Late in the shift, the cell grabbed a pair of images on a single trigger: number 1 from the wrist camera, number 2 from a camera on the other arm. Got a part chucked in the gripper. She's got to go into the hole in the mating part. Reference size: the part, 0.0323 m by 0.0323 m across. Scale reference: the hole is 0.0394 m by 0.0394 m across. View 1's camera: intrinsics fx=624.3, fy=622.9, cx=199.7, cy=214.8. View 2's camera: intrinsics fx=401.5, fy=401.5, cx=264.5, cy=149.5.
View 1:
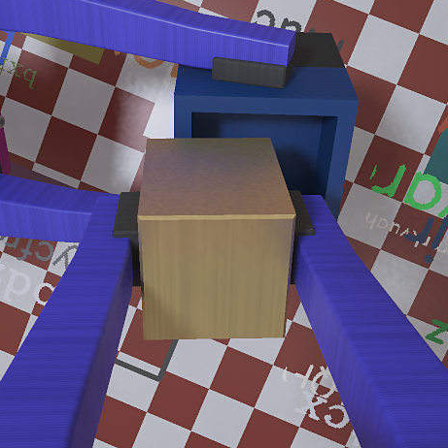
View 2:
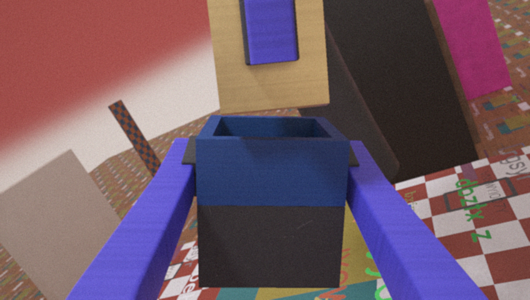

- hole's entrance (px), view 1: (259, 176)
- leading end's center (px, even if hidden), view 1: (208, 191)
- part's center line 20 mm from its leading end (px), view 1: (211, 228)
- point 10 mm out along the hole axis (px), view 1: (261, 195)
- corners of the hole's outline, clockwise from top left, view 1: (191, 111), (338, 116), (319, 233), (190, 228)
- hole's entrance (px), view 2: (270, 126)
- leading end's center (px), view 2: (272, 106)
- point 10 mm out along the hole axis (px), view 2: (270, 99)
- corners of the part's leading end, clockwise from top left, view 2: (228, 107), (311, 99), (326, 105), (223, 115)
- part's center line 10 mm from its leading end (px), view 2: (269, 76)
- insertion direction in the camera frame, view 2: [-0.02, 0.97, 0.24]
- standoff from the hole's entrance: 9 mm
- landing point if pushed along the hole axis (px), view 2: (271, 133)
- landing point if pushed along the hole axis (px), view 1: (208, 174)

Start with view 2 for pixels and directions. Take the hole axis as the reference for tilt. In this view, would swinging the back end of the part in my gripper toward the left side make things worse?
Yes

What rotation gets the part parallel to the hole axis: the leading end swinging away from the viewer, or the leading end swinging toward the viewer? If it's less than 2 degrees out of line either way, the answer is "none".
away

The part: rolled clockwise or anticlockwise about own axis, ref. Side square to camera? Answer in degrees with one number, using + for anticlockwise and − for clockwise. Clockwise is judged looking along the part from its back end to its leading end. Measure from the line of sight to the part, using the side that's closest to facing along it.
3

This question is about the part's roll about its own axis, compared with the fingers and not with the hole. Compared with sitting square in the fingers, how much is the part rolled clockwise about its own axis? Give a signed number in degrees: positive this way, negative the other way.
0

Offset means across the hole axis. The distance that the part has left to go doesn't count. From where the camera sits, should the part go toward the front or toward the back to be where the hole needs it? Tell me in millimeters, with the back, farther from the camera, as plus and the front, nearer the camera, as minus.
+15 mm

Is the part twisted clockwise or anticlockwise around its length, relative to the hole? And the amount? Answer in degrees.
anticlockwise, 1 degree

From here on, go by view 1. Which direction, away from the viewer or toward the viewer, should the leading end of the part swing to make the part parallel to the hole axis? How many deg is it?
toward, 6 degrees

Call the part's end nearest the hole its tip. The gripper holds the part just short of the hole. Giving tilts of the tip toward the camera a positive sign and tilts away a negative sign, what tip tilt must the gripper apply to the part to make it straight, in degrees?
+6°
